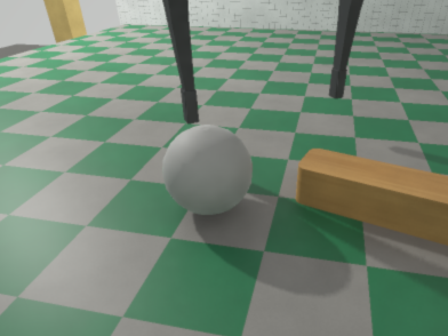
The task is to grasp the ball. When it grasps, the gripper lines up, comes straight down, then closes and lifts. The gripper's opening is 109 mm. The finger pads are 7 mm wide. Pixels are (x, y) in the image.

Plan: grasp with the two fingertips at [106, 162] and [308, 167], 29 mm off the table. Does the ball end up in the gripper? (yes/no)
yes
